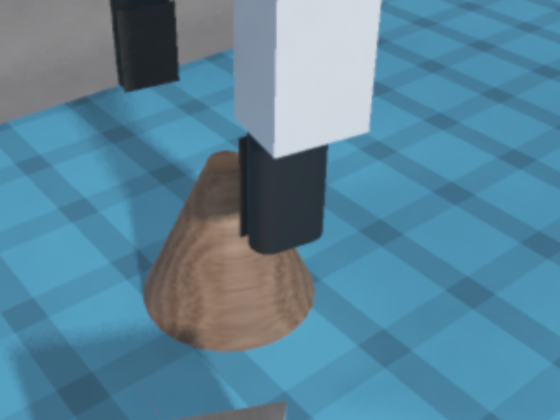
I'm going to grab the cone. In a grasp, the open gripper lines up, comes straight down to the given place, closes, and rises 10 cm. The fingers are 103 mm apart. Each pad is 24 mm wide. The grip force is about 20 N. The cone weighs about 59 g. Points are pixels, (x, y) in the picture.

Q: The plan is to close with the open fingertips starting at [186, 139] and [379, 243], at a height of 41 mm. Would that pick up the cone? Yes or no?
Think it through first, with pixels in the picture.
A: Way in: clear.
The fingers overlap it by 12 mm from their tips.
They only catch its edge, so the first finger pushes it aside.
Answer: No
